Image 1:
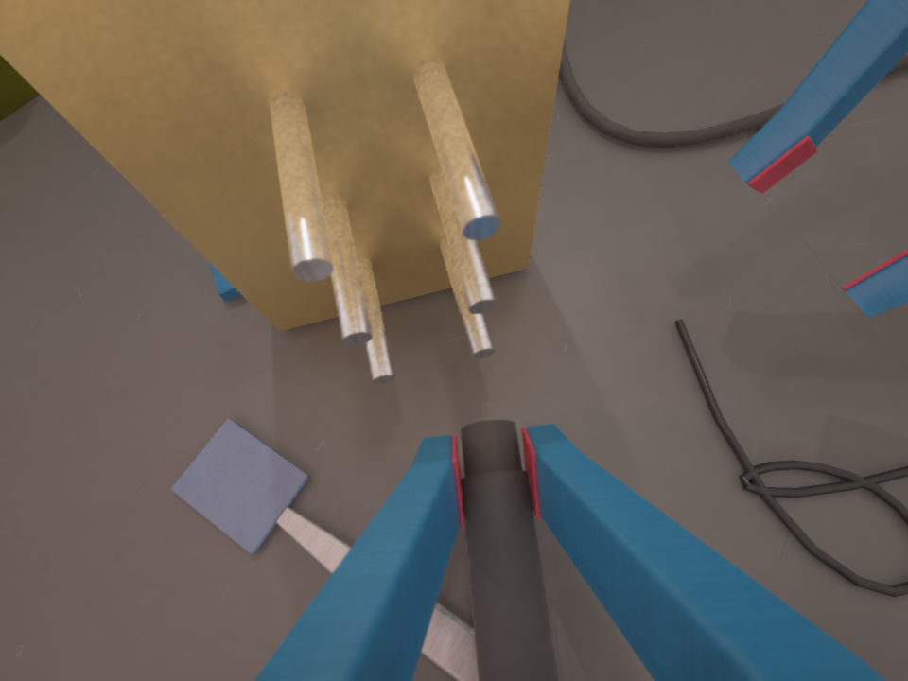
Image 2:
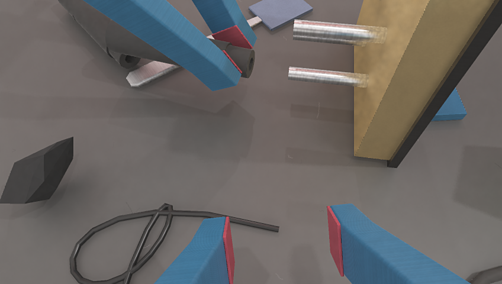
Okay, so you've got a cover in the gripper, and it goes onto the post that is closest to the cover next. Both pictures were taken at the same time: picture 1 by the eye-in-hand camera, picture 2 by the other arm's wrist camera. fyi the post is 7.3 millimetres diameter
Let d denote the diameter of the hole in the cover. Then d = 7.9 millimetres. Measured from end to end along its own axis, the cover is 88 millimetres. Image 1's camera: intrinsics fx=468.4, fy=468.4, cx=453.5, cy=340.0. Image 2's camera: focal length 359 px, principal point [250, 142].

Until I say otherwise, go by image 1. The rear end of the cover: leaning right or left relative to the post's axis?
left
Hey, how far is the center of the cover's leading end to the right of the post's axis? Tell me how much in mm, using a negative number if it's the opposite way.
-4.9
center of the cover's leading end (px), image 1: [487, 426]
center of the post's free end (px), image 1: [483, 353]
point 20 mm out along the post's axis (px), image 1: [501, 414]
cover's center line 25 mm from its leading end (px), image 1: [498, 516]
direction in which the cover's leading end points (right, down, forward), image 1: [-0.09, -0.92, 0.38]
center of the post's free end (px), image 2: [288, 73]
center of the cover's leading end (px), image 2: [250, 64]
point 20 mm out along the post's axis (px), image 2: [253, 69]
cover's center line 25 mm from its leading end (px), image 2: [210, 55]
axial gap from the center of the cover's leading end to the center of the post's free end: 22.0 mm
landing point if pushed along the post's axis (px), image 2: [289, 68]
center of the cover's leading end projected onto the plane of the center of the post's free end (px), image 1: [468, 358]
